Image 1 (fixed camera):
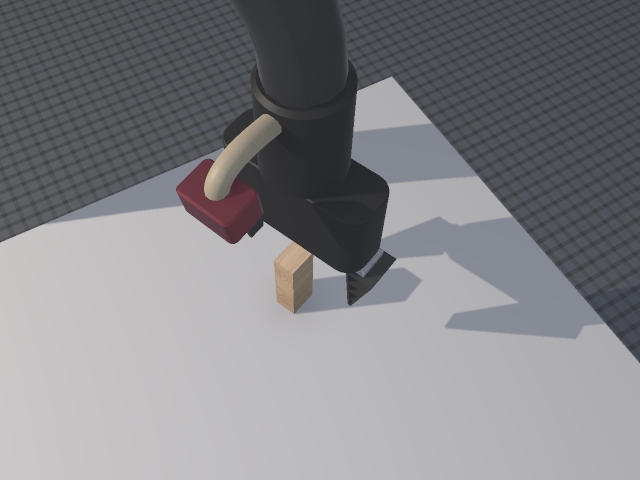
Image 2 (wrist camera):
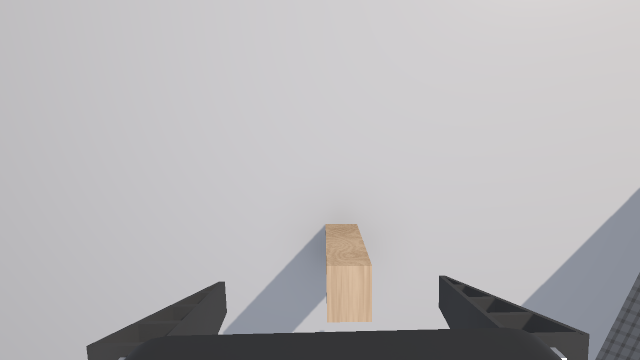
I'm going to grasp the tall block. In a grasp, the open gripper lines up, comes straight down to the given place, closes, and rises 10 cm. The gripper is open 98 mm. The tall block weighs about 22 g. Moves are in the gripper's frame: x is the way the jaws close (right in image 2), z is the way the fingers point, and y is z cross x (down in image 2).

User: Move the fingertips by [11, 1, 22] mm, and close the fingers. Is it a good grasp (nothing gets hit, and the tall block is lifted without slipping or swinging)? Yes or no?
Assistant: Yes
